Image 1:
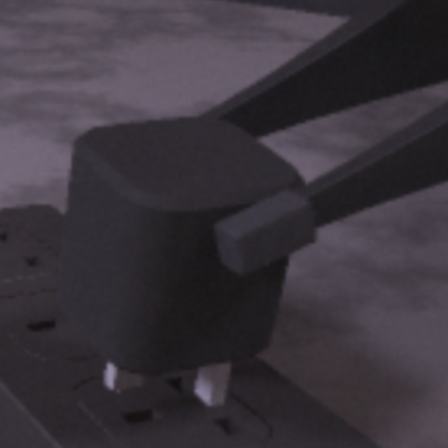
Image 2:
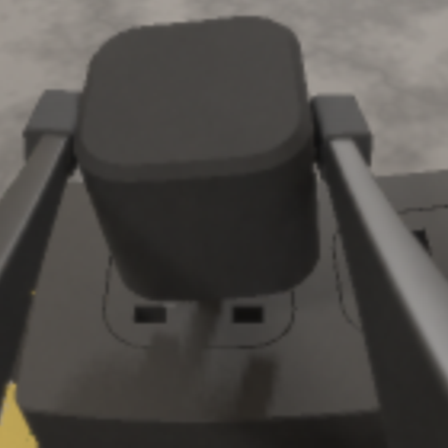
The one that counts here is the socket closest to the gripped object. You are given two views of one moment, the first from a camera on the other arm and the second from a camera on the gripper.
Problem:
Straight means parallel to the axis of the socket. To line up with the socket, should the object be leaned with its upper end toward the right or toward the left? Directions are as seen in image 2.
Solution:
Its upper end should be leaned toward the right.

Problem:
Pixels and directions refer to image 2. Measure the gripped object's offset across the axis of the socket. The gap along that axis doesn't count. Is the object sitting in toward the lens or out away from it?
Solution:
out

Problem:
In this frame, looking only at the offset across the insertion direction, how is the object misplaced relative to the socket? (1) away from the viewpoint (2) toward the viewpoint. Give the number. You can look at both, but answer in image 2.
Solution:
1

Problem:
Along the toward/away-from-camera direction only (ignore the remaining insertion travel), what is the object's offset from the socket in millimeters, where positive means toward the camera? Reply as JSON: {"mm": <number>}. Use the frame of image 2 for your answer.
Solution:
{"mm": -2.0}

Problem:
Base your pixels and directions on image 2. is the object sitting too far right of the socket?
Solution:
yes

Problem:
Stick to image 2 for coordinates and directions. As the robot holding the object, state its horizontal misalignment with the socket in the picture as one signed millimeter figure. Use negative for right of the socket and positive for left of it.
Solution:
-6.3 mm
